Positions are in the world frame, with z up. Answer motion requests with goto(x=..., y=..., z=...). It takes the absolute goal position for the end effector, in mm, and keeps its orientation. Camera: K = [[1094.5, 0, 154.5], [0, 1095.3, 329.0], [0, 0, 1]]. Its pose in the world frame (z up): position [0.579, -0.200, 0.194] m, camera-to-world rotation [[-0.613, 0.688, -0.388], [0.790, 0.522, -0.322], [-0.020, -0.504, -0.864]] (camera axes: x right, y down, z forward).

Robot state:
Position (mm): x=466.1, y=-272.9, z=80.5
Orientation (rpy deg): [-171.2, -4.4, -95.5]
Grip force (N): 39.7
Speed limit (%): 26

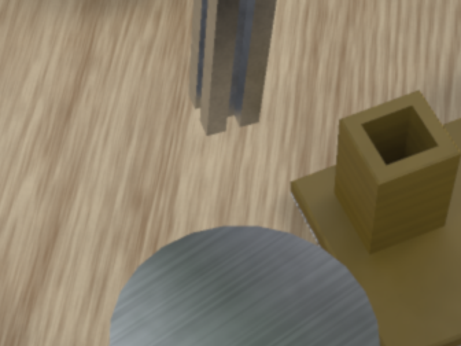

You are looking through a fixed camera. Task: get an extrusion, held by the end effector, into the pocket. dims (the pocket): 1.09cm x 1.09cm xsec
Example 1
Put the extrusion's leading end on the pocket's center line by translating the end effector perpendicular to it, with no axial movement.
goto(x=443.9, y=-248.4, z=83.4)
